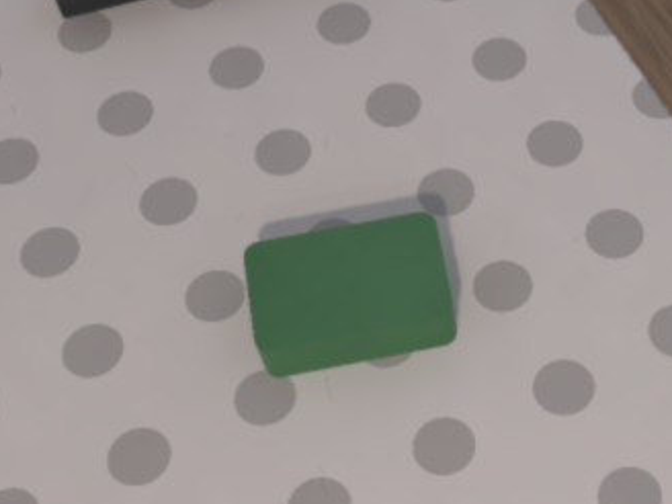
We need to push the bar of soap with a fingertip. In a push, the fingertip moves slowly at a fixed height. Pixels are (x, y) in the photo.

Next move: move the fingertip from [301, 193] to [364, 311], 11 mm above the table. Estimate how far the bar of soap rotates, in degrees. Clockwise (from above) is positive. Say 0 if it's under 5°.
0
